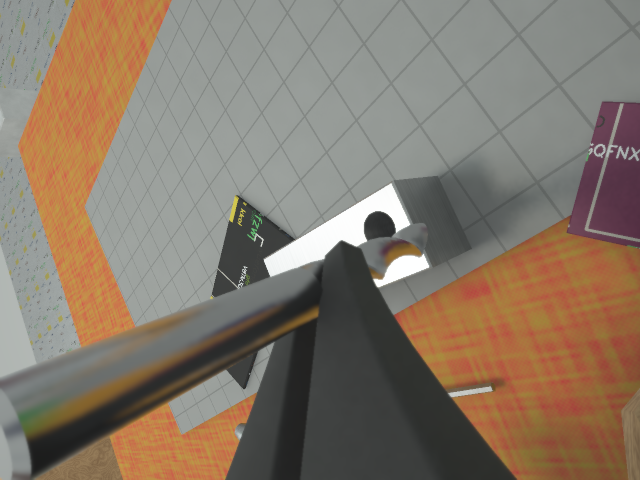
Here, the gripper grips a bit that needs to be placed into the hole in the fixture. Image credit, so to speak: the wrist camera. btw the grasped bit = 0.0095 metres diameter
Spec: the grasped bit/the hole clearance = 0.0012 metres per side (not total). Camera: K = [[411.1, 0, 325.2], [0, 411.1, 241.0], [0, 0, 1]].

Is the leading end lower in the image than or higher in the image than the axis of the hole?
Lower
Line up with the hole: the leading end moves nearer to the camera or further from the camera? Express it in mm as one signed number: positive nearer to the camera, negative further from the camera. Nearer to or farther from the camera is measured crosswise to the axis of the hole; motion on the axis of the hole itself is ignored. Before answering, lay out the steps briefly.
Leading end at (420, 238), hole at (379, 230)
Gap along the axis ≈ 0.4 mm
Pushed straight in, it lands at (420, 238)
Its miss has a component of 36.9 px nearer to the camera
Scale that way ≈ 2.93 px/mm
Offset = 36.9 / 2.93 = 12.6 mm
So: -12.6
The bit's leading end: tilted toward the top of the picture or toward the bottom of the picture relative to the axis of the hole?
Up
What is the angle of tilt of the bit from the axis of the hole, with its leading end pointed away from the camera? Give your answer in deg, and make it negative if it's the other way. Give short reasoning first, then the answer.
If it were straight, the bit would be seen about 29° from end-on
It's seen about 23° from end-on
Its back end leans 29 - 23 = 6° nearer to the camera, so its leading end points further from the camera
So: +6
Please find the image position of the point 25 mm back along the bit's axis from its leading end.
(381, 257)
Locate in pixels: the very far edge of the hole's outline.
(364, 234)
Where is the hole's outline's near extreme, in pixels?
(395, 224)
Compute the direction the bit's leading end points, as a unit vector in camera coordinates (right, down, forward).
[0.55, -0.18, 0.81]
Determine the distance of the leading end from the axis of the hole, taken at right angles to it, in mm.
14.0
